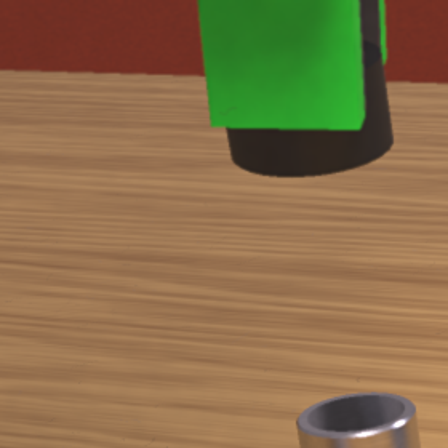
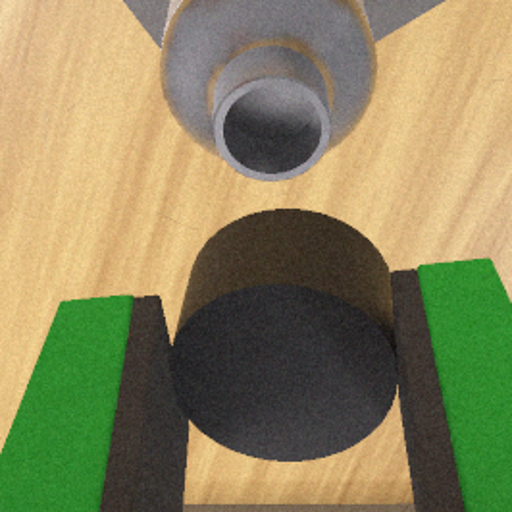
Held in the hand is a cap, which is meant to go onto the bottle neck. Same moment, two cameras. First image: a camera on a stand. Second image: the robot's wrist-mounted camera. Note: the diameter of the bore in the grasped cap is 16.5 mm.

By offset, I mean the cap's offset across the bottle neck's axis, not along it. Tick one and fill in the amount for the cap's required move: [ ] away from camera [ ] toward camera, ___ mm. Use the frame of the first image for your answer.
Toward camera, 1.2 mm
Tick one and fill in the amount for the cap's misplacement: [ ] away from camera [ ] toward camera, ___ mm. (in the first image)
Away from camera, 1.2 mm
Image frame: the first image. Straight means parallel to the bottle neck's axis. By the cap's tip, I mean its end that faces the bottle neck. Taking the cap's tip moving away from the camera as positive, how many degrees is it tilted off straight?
6.1°
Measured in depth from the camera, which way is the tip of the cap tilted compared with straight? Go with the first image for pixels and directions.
Away from the camera
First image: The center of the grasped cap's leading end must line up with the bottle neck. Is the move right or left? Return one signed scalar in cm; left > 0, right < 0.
-0.05
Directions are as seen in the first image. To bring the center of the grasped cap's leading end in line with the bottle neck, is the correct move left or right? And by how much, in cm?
right, 0.05 cm
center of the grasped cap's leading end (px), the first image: [313, 149]
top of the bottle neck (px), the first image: [356, 413]
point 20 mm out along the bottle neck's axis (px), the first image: [335, 270]
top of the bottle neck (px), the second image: [272, 130]
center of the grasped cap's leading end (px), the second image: [291, 293]
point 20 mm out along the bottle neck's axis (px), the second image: [276, 213]
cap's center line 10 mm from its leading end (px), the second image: [284, 363]
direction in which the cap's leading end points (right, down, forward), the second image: [0.04, -0.44, 0.90]
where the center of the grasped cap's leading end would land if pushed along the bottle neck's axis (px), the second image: [280, 125]
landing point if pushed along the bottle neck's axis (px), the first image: [351, 410]
